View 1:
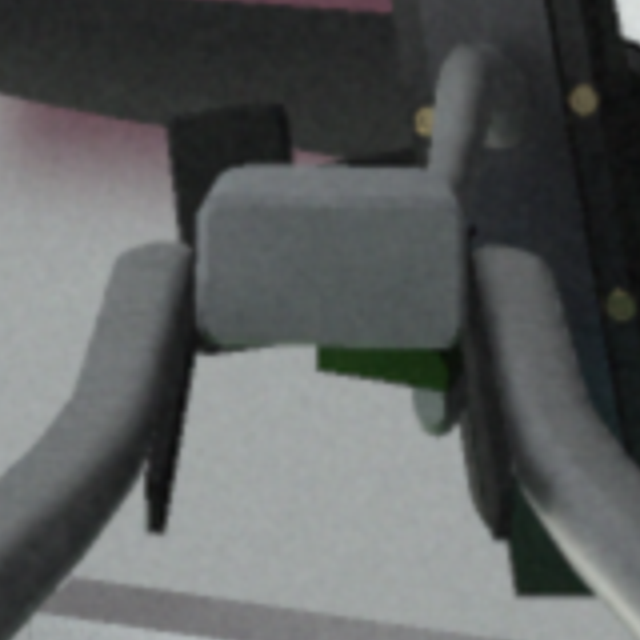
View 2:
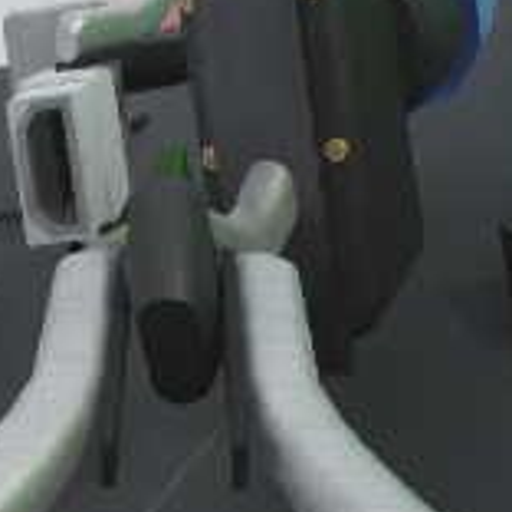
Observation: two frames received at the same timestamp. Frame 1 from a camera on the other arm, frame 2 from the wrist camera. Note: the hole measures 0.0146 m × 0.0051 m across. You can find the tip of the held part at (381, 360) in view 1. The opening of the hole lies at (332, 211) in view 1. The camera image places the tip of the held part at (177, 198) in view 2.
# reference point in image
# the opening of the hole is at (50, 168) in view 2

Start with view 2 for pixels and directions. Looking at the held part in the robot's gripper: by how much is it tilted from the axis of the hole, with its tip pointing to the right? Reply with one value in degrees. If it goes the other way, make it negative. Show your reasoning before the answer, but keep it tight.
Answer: Tip at (177, 198)
20 mm back along its center line: (175, 306)
If it were straight, that would be at (163, 245)
The difference has a component of 11.4 px to the right
At about 10.12 px/mm, that's 11.4 / 10.12 = 1.1 mm
Its back end leans asin(1.1 / 20) = 3° that way, so its tip points to the left
Final answer: -3
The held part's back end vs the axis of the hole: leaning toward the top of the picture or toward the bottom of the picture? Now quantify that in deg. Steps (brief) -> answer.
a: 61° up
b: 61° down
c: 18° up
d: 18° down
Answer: Tip at (177, 198)
20 mm back along its center line: (175, 306)
If it were straight, that would be at (163, 245)
The difference has a component of 64.0 px toward the bottom of the picture
At about 10.13 px/mm, that's 64.0 / 10.13 = 6.3 mm
Its back end leans asin(6.3 / 20) = 18° that way, so its tip points toward the top of the picture
Final answer: d
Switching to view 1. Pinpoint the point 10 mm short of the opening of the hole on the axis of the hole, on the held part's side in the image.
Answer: (332, 192)
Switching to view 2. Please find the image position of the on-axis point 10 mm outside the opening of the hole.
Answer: (32, 186)
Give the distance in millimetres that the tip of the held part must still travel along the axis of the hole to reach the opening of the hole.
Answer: 2.3 mm
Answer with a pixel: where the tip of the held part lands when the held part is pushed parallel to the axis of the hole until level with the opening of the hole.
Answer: (178, 193)
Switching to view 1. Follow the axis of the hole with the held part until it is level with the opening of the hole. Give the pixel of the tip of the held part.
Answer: (382, 368)
